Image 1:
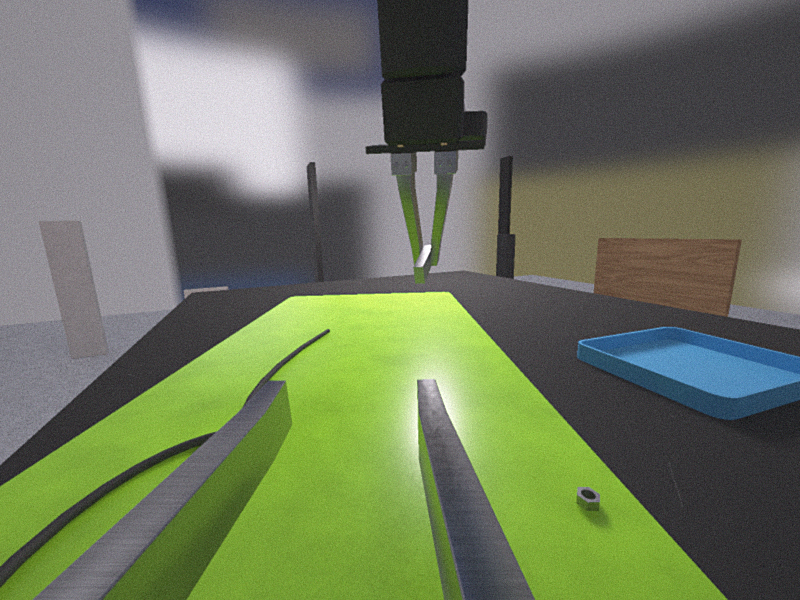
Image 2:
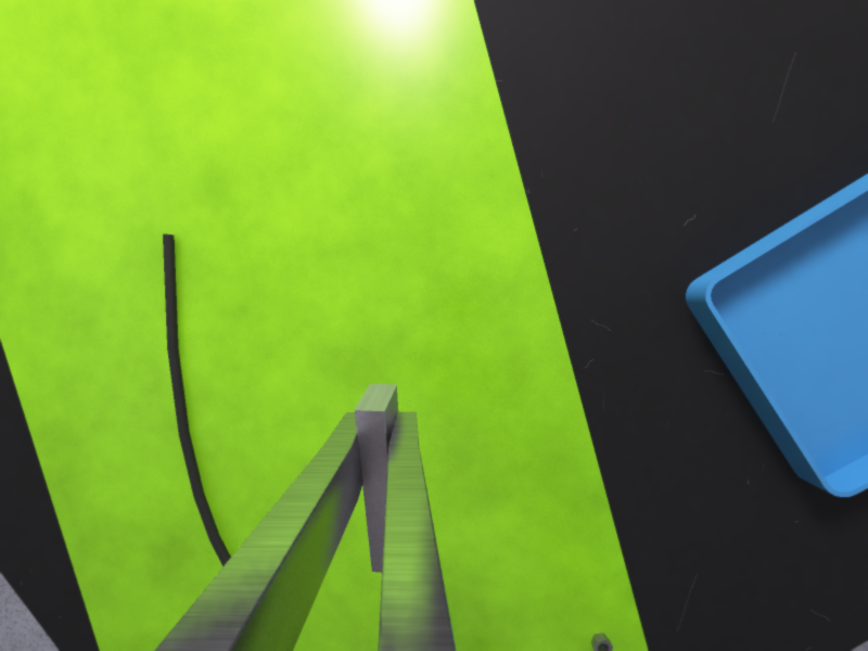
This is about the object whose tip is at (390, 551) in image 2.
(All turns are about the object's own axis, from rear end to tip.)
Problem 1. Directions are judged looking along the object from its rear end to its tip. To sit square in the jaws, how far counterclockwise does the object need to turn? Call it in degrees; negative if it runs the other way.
5.5

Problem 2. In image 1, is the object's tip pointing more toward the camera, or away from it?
Toward
